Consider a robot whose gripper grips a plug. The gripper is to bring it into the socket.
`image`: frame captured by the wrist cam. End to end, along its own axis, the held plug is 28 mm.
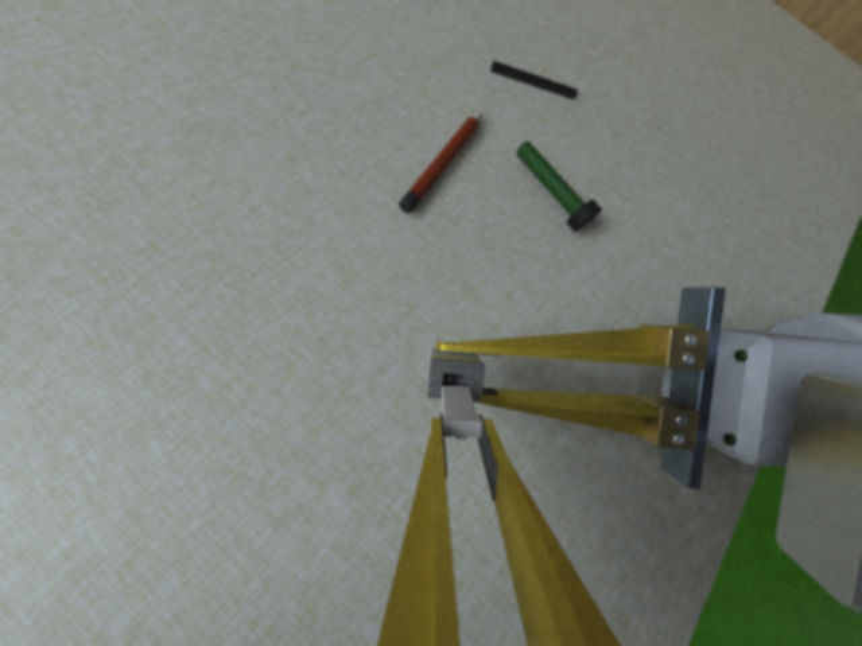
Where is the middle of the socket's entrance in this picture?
(456, 380)
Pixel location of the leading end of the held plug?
(455, 392)
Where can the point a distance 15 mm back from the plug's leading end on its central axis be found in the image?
(458, 410)
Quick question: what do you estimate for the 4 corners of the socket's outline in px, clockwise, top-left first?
(443, 372), (470, 375), (469, 388), (441, 386)
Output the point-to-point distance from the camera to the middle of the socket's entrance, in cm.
14.5 cm
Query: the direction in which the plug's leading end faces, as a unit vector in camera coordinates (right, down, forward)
[-0.02, -0.23, 0.97]
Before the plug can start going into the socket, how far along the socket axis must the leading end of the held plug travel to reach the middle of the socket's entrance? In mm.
Hard to tell from nearly end-on: roughly 0 to 12 mm. A side view would settle it.
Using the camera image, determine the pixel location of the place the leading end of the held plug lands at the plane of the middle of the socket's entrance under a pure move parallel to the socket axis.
(454, 390)
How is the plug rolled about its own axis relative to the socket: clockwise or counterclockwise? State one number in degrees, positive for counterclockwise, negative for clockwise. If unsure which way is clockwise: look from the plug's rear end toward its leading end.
+4
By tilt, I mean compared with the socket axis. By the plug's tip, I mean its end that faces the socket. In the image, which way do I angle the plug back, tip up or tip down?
Tip down
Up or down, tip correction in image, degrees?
Down 9°
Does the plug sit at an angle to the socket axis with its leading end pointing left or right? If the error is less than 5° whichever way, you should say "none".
none
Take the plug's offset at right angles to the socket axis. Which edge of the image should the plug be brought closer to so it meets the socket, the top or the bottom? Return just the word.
top
